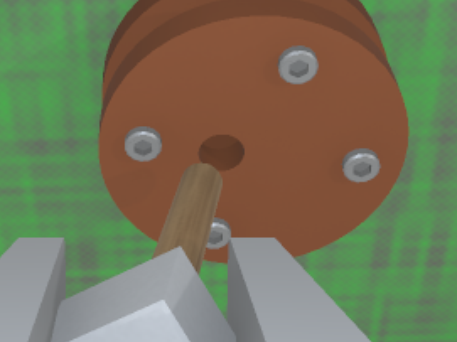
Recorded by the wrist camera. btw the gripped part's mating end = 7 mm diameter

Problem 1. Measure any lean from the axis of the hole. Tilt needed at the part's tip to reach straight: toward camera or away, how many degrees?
Toward, 17.2°
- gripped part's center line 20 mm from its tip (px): (186, 230)
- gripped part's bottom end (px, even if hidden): (202, 181)
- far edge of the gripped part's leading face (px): (202, 197)
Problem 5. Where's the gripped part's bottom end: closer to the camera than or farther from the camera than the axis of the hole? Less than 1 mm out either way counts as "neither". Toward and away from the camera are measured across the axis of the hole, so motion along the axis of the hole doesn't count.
neither
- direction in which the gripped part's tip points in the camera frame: [0.17, -0.36, 0.92]
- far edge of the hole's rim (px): (222, 171)
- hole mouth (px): (221, 153)
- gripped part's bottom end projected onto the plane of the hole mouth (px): (200, 155)
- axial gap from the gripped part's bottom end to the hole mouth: 7.4 mm
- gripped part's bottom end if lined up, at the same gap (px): (224, 179)
